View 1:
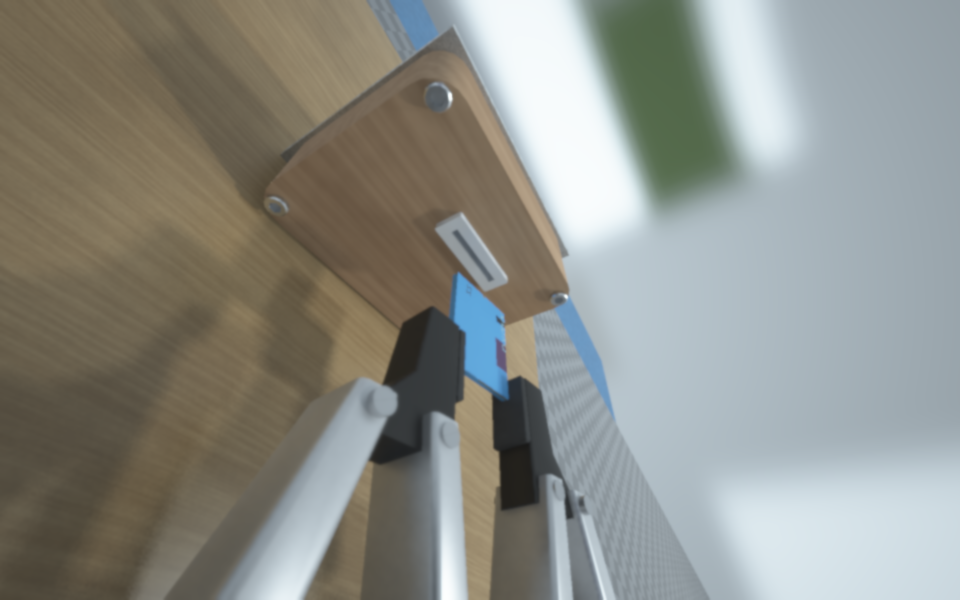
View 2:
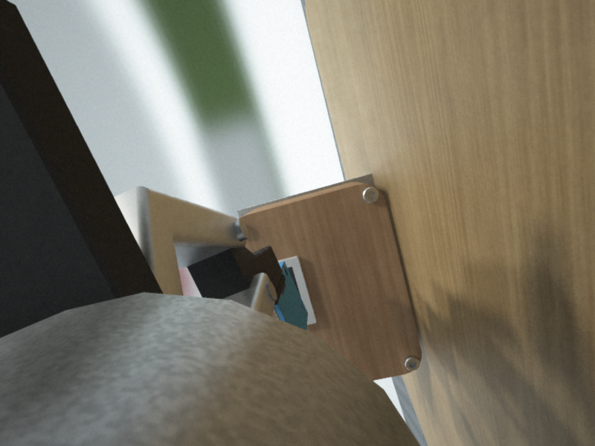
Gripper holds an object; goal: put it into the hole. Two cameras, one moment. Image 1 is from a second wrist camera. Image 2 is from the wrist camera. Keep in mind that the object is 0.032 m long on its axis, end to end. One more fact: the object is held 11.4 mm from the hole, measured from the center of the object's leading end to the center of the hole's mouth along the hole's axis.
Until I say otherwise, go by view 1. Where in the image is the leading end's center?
(479, 295)
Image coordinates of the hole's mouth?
(473, 257)
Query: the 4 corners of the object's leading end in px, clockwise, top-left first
(452, 274), (458, 271), (503, 313), (498, 316)
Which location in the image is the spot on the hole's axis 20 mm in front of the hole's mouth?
(472, 300)
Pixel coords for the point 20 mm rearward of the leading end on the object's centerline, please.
(479, 345)
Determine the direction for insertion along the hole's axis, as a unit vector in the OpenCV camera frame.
[0.00, -0.72, 0.70]
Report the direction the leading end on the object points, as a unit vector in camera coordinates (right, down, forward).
[0.01, -0.71, 0.70]
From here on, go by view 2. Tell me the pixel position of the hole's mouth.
(296, 292)
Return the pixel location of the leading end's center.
(293, 288)
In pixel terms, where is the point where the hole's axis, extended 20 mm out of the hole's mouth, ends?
(292, 313)
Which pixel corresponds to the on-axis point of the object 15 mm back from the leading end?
(290, 303)
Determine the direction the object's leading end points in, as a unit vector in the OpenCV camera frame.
[0.07, -0.17, 0.98]
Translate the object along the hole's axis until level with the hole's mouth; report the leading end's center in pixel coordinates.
(296, 278)
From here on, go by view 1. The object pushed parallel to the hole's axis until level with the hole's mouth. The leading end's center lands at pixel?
(479, 272)
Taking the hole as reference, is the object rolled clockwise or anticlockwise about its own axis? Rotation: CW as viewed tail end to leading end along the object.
anticlockwise
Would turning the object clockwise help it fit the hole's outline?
Yes.
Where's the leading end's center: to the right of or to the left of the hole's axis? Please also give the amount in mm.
2.1 mm right
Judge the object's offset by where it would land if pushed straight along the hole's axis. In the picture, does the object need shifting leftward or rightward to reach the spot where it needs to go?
It needs shifting leftward.
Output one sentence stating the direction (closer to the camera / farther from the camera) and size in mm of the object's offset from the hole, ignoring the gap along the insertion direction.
The object is 6.4 mm farther from the camera.
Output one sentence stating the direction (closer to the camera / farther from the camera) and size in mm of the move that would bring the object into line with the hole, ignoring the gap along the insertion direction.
Move it 6.4 mm closer to the camera.
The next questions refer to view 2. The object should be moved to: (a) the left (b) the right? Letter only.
b
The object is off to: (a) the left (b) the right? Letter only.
a
